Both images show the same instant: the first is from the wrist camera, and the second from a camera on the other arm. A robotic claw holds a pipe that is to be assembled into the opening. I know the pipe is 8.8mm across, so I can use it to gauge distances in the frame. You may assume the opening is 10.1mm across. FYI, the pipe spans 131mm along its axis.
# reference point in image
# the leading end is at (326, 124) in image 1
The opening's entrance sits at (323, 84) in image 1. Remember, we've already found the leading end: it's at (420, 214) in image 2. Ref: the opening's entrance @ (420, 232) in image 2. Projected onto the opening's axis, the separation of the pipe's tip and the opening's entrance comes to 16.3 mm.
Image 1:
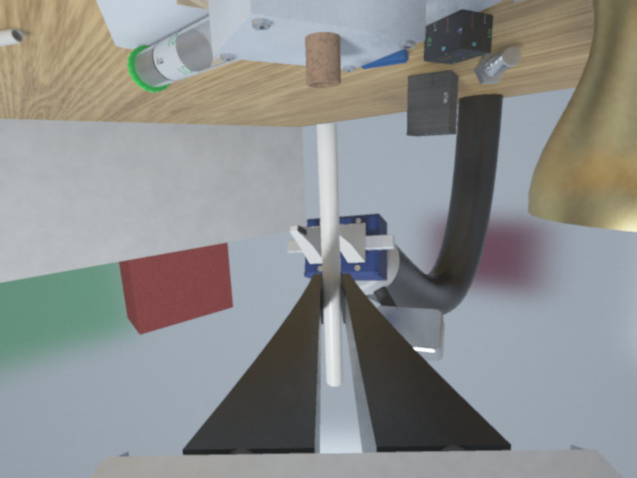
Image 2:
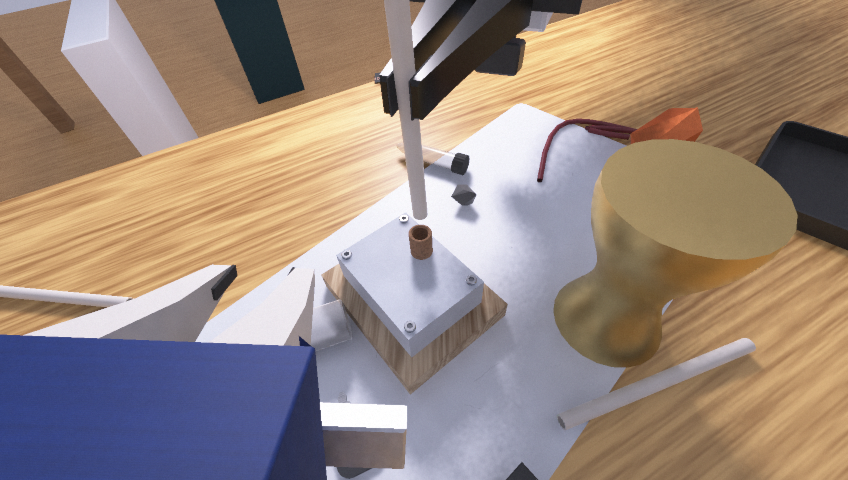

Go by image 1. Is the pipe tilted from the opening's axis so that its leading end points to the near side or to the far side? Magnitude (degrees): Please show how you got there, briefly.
If it were straight, the pipe would be seen about 85° from end-on
It's seen about 88° from end-on
Its rear end leans 88 - 85 = 3° to the far side, so its leading end points to the near side
Final answer: Near side, 3°

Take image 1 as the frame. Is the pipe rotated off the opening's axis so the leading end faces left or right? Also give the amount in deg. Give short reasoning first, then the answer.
Leading end at (326, 124)
50 mm back along its center line: (330, 234)
If it were straight, that would be at (329, 236)
The difference has a component of 0.5 px right
At about 2.13 px/mm, that's 0.5 / 2.13 = 0.2 mm
Its rear end leans asin(0.2 / 50) = 0° that way
Final answer: 0°

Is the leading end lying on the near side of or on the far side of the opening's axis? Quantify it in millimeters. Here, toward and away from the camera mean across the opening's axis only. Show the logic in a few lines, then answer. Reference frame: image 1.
Image 1: leading end at (326, 124), opening at (323, 84)
Image 2: leading end at (420, 214), opening at (420, 232)
Let g be the gap along the axis, d the offset away from image 1's camera, and s the offset to the right in image 1
s ≈ 0.9 mm
In image 1 it looks 15.9 mm out along the axis: 0.98 g + 0.18 d = 15.9
In image 2 it looks 10.9 mm out along the axis: 0.65 g - 0.68 d - 0.33 s = 10.9
Solving: g = 16.4 mm, d = -0.8 mm
Final answer: Near side, 0.8 mm
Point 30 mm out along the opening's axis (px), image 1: (325, 156)
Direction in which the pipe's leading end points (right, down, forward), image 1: [-0.04, -0.96, -0.27]
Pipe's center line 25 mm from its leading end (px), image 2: (417, 184)
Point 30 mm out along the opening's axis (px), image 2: (417, 198)
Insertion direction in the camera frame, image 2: [0.07, 0.63, 0.77]
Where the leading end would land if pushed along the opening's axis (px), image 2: (421, 232)
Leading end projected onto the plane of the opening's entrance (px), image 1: (325, 84)

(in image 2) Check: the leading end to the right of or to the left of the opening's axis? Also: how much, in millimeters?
Right, 1.1 mm
